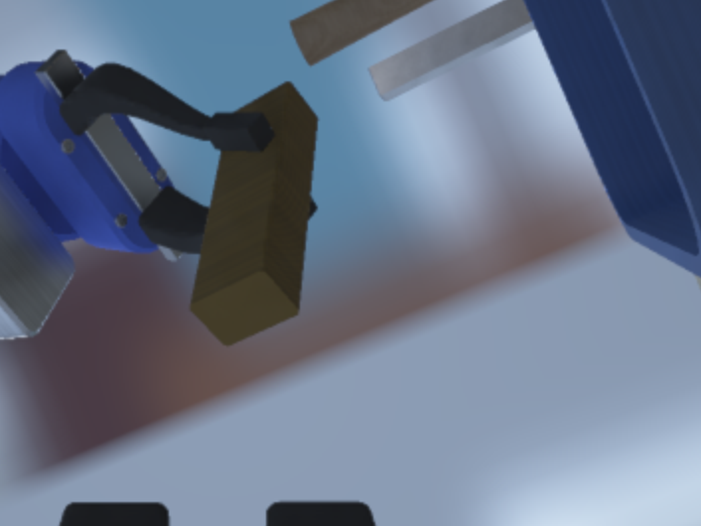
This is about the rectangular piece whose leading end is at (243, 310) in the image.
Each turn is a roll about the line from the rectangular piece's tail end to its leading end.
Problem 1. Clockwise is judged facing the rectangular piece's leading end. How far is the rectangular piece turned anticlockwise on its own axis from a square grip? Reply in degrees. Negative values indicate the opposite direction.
8
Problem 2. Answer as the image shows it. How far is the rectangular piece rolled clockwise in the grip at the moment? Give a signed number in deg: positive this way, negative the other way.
-8
